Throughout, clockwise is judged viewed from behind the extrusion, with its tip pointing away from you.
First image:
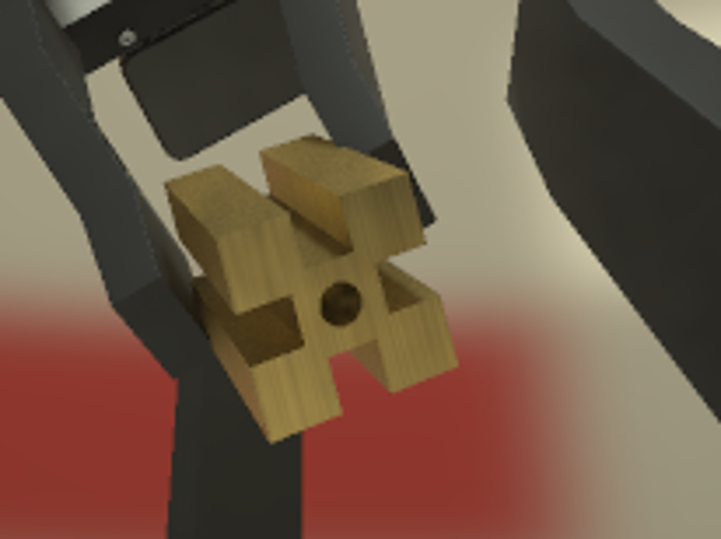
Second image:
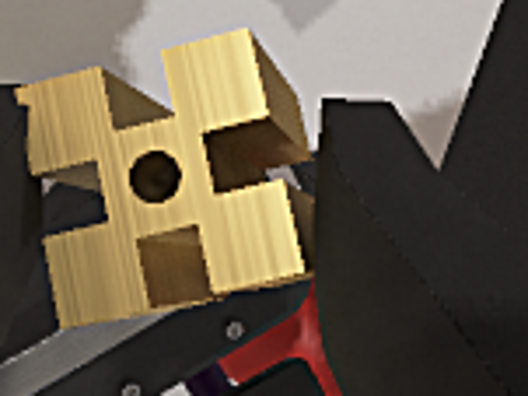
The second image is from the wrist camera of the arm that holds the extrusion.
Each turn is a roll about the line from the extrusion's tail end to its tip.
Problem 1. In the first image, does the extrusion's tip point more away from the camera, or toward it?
Toward
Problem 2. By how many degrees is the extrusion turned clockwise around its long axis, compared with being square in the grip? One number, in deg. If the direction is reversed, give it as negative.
-15
